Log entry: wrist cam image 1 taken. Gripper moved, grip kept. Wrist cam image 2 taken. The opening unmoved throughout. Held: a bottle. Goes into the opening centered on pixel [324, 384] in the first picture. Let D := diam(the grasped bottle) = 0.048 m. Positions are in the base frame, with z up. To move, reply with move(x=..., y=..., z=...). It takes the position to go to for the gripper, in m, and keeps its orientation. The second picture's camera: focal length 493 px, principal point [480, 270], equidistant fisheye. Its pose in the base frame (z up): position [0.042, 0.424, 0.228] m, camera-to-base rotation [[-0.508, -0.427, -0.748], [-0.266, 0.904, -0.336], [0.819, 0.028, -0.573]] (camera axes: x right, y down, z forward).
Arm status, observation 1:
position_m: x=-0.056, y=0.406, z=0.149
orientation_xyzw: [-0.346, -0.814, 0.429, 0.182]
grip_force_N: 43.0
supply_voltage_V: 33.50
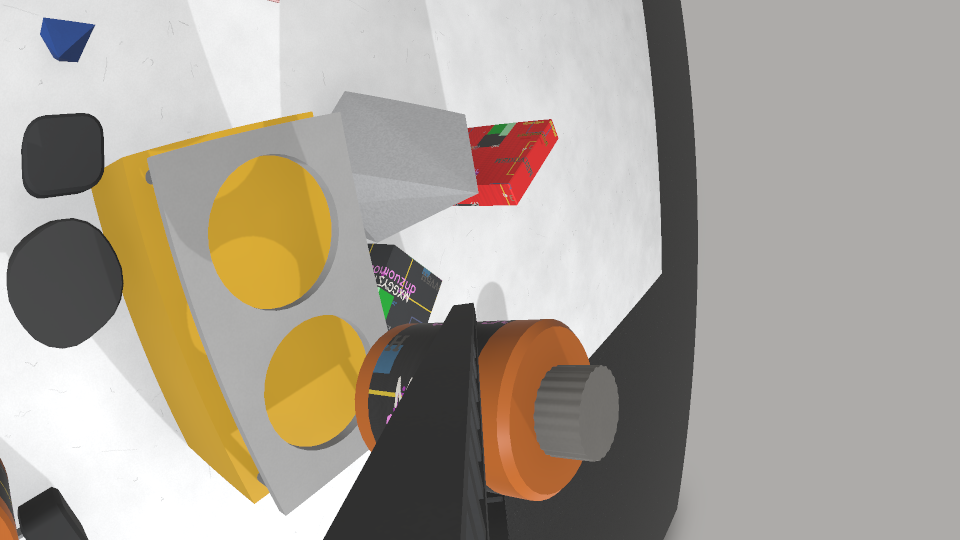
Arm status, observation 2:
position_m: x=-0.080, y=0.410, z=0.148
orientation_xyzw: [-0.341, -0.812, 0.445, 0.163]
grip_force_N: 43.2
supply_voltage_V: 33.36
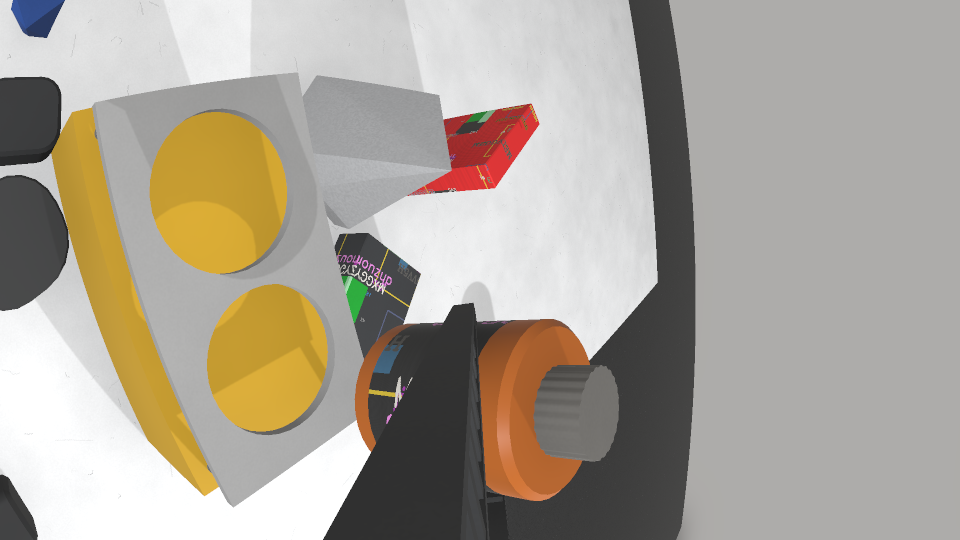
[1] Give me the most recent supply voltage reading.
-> 33.36 V
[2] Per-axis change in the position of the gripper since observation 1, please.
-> x=-0.024, y=0.004, z=-0.001
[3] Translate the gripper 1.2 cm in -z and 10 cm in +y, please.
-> move(x=-0.080, y=0.510, z=0.136)
